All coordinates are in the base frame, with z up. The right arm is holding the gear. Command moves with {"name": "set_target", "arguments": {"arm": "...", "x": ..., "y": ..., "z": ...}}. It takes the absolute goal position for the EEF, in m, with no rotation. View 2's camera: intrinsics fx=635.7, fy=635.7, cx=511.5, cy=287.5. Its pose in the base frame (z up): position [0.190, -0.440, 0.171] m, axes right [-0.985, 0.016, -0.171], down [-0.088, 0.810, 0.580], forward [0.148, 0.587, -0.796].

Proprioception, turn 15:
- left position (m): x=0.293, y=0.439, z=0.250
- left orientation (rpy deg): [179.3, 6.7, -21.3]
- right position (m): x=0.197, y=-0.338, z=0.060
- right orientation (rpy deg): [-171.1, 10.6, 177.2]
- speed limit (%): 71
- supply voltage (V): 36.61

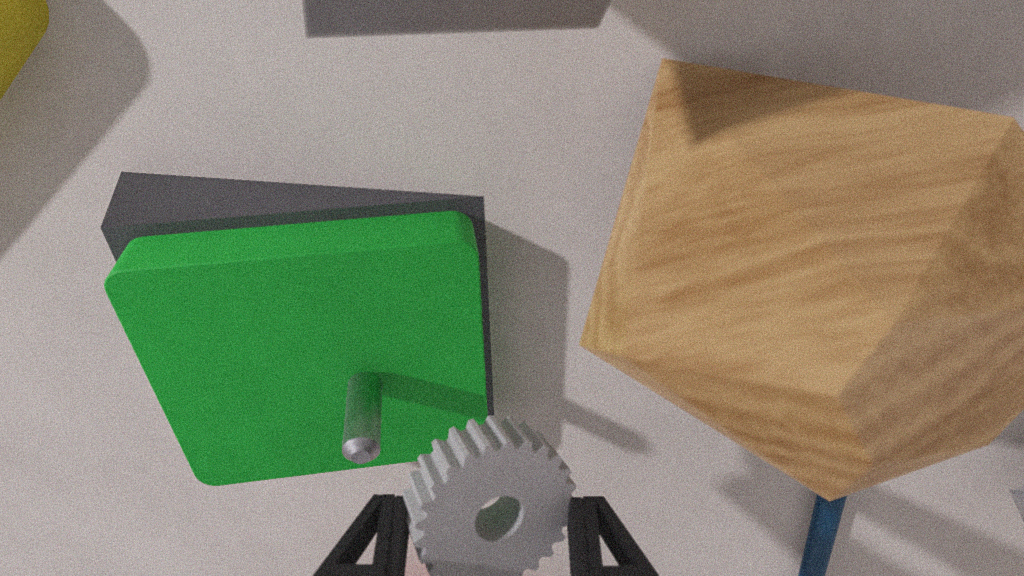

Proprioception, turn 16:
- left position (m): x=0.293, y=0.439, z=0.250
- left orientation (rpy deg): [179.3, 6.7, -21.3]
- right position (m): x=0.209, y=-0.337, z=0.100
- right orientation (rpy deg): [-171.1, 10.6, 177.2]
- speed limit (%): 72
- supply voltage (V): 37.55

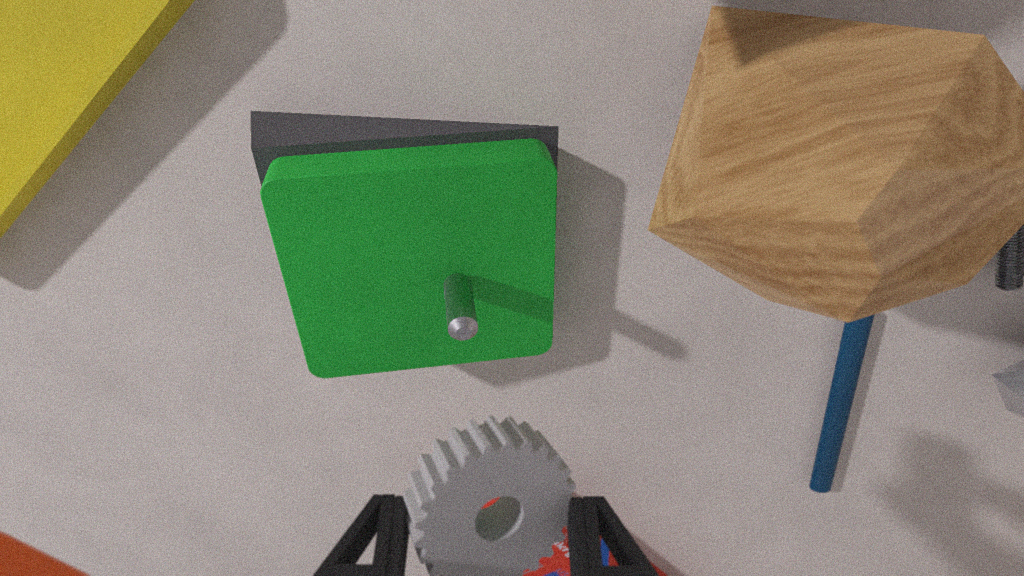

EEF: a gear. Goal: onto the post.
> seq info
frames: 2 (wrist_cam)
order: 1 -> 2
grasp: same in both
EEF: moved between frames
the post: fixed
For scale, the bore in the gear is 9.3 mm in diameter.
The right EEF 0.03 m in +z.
{"name": "set_target", "arguments": {"arm": "right", "x": 0.209, "y": -0.337, "z": 0.130}}

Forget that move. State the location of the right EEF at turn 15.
x=0.197, y=-0.338, z=0.060

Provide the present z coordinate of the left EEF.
0.250 m

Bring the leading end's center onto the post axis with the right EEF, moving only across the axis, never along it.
{"name": "set_target", "arguments": {"arm": "right", "x": 0.209, "y": -0.339, "z": 0.100}}
